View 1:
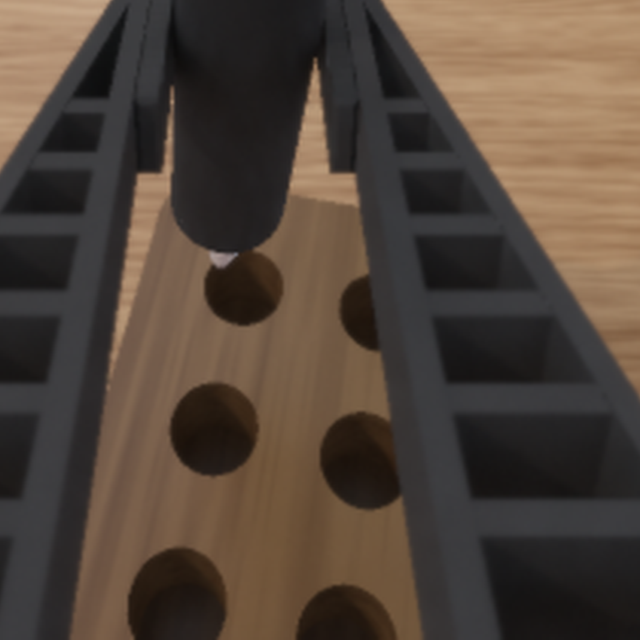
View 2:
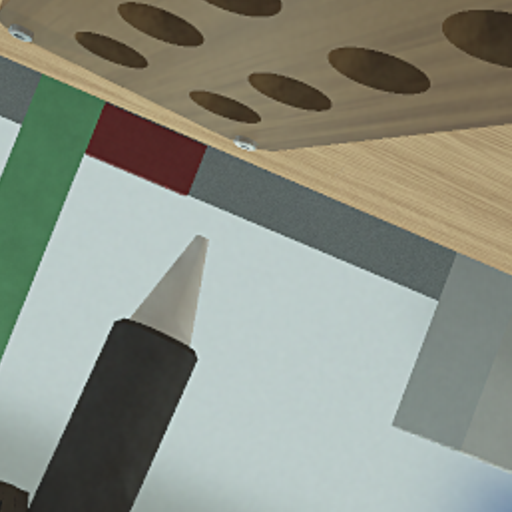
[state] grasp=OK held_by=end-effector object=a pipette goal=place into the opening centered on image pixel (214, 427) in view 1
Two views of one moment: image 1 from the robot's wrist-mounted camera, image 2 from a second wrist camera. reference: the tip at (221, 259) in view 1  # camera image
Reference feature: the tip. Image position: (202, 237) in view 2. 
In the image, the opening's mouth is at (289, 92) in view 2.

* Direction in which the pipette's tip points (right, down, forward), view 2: [0.42, -0.90, 0.13]

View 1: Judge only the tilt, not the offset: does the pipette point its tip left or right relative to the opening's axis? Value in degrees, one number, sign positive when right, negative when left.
-4
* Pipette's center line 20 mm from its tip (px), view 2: (153, 346)

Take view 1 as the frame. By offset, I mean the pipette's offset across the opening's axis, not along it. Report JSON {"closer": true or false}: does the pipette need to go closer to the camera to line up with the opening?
{"closer": true}

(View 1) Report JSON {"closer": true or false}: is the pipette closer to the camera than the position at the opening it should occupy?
{"closer": false}
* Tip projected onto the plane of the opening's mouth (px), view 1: (223, 333)
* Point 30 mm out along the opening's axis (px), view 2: (217, 275)
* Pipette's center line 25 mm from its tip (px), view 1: (230, 176)

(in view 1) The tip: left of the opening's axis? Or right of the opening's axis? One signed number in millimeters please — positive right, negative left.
2.1

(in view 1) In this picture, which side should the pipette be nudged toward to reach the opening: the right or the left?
It should be nudged toward the left.
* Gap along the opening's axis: 23.8 mm

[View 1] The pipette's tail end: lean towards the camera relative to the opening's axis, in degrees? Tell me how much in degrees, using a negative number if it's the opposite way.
5

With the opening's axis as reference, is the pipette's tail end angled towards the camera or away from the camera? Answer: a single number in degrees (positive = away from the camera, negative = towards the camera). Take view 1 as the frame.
-5
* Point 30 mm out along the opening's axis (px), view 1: (209, 338)
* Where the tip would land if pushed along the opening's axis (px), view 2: (254, 106)

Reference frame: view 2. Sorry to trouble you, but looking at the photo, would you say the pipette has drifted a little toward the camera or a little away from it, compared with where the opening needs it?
away

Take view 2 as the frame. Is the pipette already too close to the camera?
No
